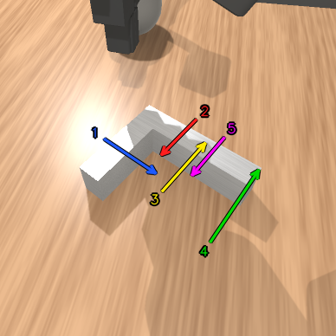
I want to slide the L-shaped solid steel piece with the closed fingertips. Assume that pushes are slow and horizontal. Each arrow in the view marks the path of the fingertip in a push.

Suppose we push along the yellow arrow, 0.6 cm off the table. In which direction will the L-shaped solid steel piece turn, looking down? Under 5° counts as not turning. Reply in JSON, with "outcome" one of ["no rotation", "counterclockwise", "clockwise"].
{"outcome": "counterclockwise"}
